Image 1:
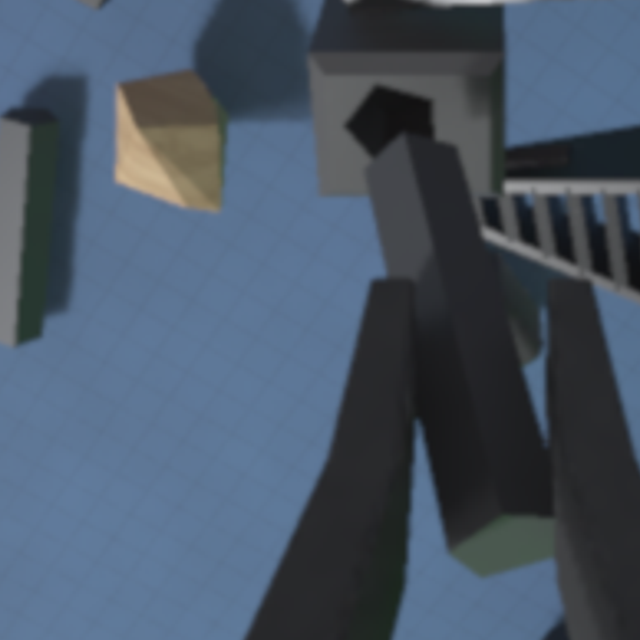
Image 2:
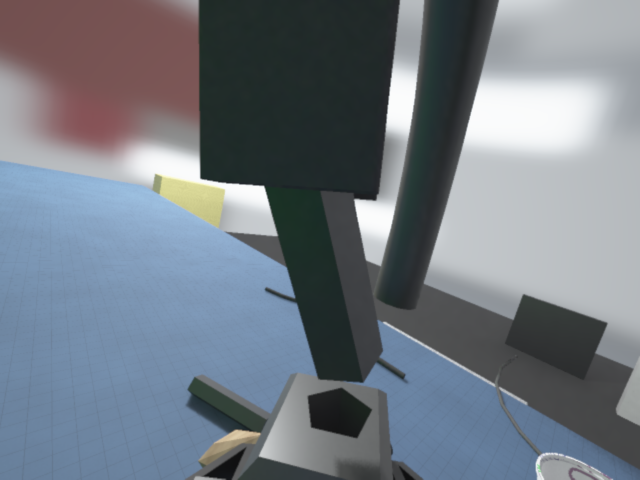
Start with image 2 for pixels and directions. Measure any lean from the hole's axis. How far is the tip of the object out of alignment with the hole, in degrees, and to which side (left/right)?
16 degrees, right

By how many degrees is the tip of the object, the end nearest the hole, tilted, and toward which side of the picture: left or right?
16° to the right

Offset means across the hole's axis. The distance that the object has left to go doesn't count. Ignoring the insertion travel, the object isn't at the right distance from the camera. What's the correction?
Move it farther from the camera.

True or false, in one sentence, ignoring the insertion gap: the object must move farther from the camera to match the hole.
True, it must move farther from the camera.

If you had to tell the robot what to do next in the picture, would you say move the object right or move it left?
I'd say move it left.

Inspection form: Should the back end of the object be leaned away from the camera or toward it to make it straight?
The back end should be leaned 12° away from the camera.

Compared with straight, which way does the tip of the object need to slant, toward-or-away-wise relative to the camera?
Toward the camera

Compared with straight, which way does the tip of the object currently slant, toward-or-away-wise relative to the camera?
Away from the camera

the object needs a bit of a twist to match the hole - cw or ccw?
ccw
